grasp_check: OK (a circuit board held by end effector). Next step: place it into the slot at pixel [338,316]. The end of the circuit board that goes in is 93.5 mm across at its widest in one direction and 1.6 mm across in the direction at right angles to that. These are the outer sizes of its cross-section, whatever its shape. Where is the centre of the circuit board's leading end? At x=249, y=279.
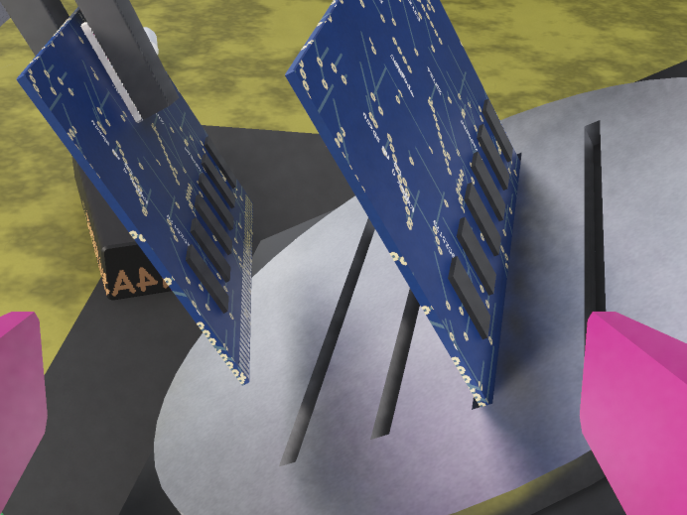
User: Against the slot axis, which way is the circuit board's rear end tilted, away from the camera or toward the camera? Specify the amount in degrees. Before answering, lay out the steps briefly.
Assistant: Leading end at x=249, y=279
50 mm back along its center line: x=122, y=96
If it were straight, that would be at x=125, y=93
The difference has a component of 0.7 px toward the camera
At about 0.66 px/mm, that's 0.7 / 0.66 = 1.1 mm
Its rear end leans asin(1.1 / 50) = 1° that way, so its leading end points away from the camera
So: toward, 1°
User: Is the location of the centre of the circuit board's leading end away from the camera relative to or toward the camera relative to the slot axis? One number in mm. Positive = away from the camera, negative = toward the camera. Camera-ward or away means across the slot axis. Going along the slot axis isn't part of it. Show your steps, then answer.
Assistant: Leading end at x=249, y=279, slot at x=338, y=316
Gap along the axis ≈ 11.8 mm
Pushed straight in, it lands at x=275, y=317
Its miss has a component of 33.7 px away from the camera
Scale that way ≈ 1.75 px/mm
Offset = 33.7 / 1.75 = 19.3 mm
So: 19.3
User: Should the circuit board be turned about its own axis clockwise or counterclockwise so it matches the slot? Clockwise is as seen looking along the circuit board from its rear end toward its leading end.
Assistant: clockwise
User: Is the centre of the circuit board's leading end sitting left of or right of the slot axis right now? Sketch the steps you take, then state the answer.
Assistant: Leading end at x=249, y=279, slot at x=338, y=316
Gap along the axis ≈ 11.8 mm
Pushed straight in, it lands at x=275, y=317
Its miss has a component of 53.9 px left
Scale that way ≈ 4.39 px/mm
Offset = 53.9 / 4.39 = 12.3 mm
So: left
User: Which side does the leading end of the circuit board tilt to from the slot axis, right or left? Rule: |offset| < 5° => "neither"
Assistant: neither
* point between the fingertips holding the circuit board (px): x=137, y=121
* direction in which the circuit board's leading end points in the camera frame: [0.50, 0.75, 0.43]
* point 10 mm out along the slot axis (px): x=316, y=280
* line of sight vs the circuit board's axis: 69°
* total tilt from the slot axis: 1°
